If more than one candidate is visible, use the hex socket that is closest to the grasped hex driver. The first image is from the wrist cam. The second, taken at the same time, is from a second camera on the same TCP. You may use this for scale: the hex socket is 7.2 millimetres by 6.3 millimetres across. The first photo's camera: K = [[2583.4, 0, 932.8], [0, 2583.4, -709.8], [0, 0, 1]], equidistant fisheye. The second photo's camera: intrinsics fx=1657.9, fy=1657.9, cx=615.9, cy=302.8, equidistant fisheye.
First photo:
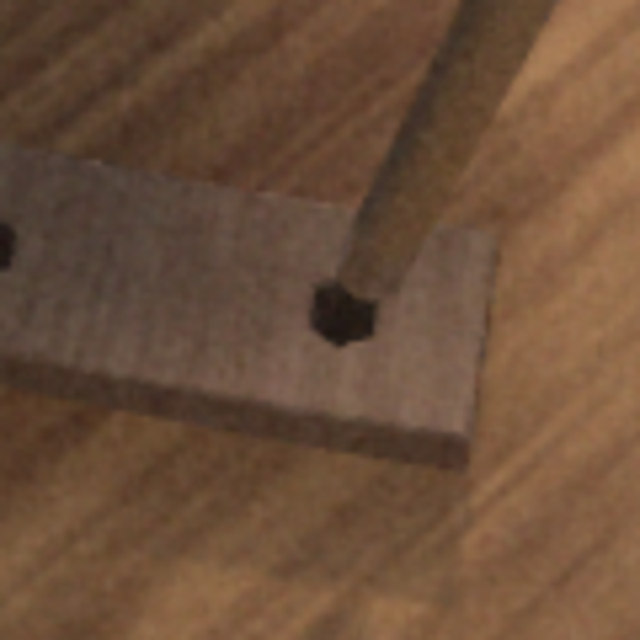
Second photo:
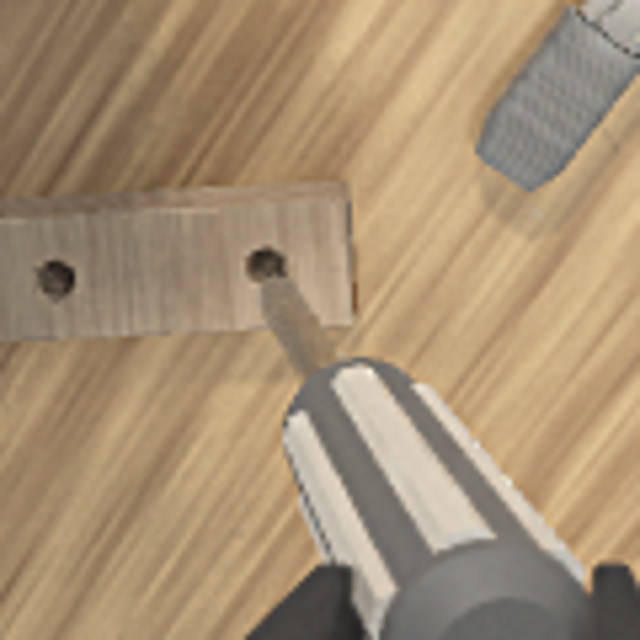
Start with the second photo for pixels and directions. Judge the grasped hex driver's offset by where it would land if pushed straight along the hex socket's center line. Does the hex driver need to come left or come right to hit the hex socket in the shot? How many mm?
Left, 2.4 mm
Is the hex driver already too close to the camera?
Yes
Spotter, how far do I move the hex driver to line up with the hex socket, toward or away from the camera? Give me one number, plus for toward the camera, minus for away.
-0.9 mm
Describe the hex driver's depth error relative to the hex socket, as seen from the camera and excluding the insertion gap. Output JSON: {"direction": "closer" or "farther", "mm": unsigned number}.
{"direction": "closer", "mm": 0.9}
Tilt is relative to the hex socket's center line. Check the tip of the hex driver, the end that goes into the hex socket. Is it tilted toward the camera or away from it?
Away from it
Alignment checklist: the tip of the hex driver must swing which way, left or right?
right
